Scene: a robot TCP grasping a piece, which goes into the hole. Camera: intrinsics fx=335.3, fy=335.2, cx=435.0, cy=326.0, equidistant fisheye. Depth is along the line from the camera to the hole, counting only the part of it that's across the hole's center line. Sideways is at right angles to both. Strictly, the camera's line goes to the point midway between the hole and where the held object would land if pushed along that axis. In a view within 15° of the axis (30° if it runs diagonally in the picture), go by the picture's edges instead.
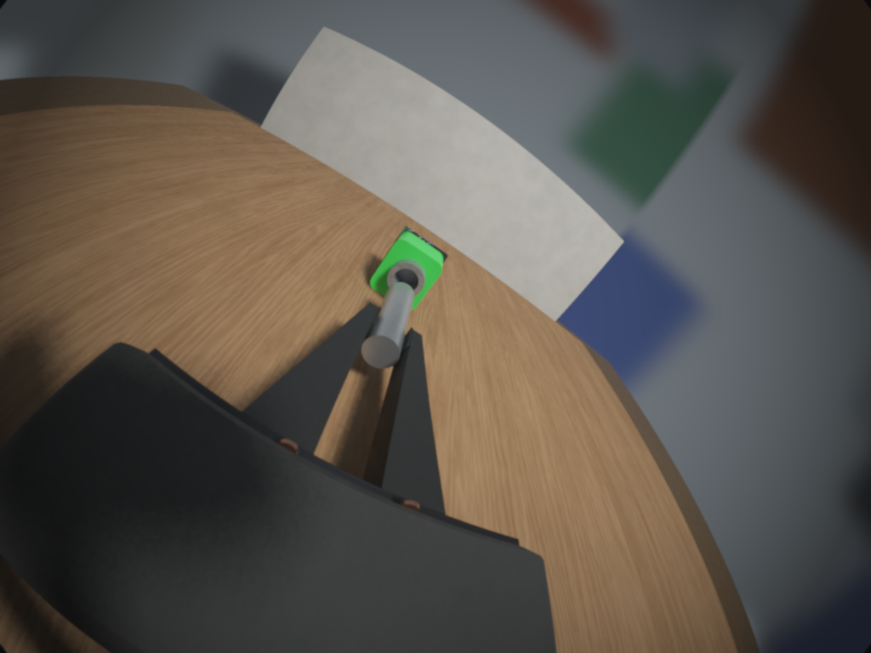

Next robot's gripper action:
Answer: It's lined up and straight, so guide it straight in.
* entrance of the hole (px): (405, 280)
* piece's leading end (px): (400, 295)
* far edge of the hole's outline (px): (401, 292)
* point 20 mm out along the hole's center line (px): (401, 290)
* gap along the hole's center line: 28.1 mm
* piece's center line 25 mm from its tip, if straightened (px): (394, 311)
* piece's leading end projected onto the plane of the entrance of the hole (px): (406, 280)
